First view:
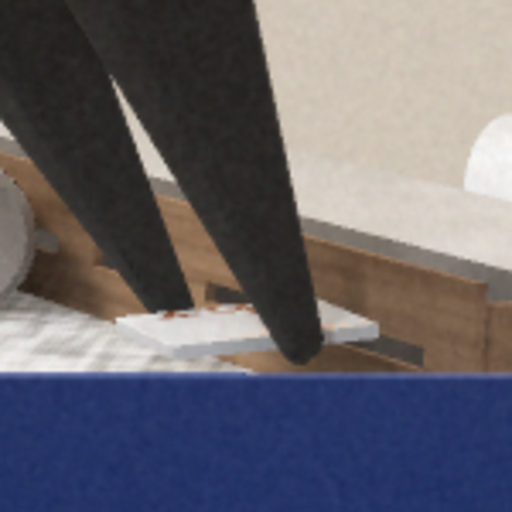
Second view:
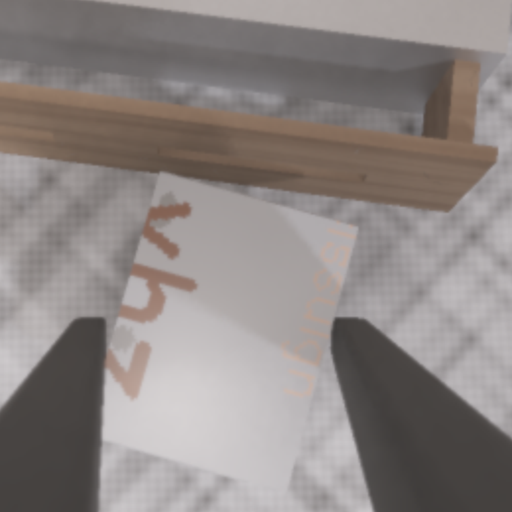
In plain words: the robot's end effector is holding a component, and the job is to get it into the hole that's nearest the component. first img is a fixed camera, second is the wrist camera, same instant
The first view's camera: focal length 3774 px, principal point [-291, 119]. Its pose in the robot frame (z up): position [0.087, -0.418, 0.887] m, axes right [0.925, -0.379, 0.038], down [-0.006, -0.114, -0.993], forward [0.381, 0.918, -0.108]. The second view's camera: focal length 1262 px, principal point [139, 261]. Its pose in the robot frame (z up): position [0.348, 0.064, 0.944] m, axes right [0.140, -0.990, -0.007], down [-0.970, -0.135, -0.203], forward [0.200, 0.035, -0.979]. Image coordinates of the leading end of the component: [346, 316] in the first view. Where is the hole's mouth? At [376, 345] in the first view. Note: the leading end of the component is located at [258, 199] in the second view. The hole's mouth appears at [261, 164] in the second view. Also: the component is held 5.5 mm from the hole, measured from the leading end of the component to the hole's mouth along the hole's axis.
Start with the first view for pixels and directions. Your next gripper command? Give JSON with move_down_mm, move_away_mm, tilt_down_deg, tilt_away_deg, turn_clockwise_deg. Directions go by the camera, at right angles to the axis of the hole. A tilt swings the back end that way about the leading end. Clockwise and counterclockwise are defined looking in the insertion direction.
{"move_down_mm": 4.3, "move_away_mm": 0.8, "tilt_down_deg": -4, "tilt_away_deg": -9, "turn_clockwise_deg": 0}
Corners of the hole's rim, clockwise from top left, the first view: [332, 319], [424, 347], [423, 371], [330, 342]
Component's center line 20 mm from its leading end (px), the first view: [220, 330]
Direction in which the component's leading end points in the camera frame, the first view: [0.97, -0.09, 0.24]
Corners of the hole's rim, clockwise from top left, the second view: [158, 146], [368, 174], [363, 182], [157, 155]
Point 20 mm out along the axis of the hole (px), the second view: [241, 325]
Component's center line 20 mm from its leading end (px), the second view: [212, 363]
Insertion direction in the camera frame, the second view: [0.14, -0.97, 0.20]
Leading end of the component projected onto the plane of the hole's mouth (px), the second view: [264, 154]
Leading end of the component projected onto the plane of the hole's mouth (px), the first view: [378, 315]
